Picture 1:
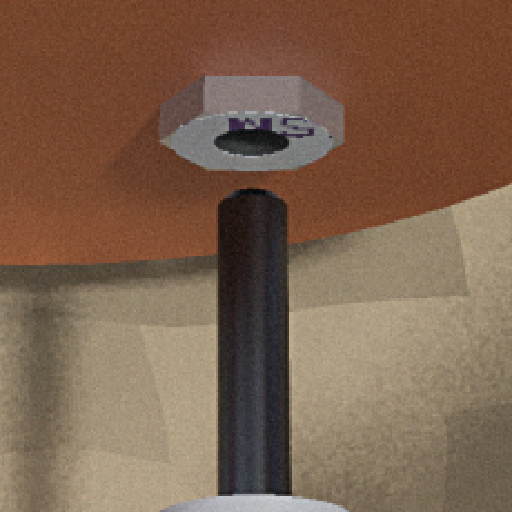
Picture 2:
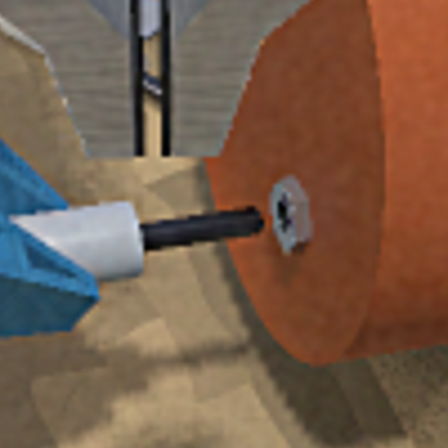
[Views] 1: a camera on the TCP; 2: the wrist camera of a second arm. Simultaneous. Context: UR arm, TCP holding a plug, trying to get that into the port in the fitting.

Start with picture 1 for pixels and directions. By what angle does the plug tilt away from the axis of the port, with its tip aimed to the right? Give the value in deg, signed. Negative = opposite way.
0
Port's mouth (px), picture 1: [251, 142]
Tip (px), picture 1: [252, 196]
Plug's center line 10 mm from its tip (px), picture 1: [253, 370]
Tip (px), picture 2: [260, 220]
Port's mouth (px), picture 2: [283, 216]
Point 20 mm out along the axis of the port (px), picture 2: [142, 237]
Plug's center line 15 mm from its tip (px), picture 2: [154, 236]
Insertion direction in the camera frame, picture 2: [0.97, -0.13, 0.19]
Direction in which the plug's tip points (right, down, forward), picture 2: [0.97, -0.13, 0.19]
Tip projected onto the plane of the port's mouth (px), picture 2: [283, 216]
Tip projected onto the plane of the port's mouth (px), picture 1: [252, 141]
